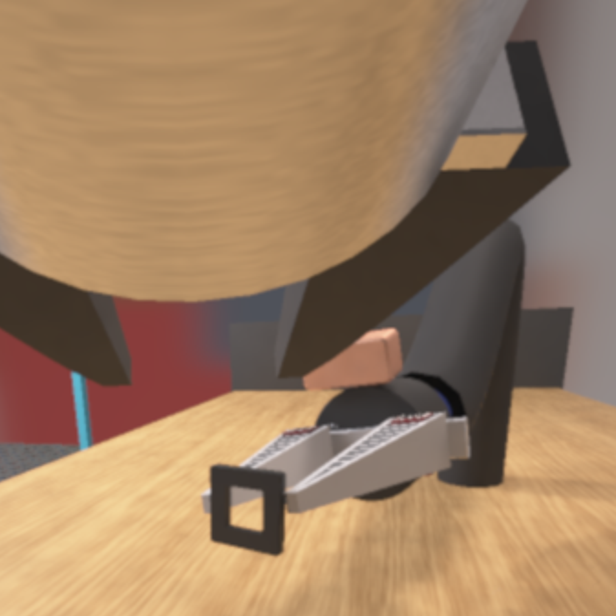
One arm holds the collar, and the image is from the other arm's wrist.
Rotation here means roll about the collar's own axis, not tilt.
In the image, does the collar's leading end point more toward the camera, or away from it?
Toward
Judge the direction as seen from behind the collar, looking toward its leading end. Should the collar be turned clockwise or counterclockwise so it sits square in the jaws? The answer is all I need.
Clockwise
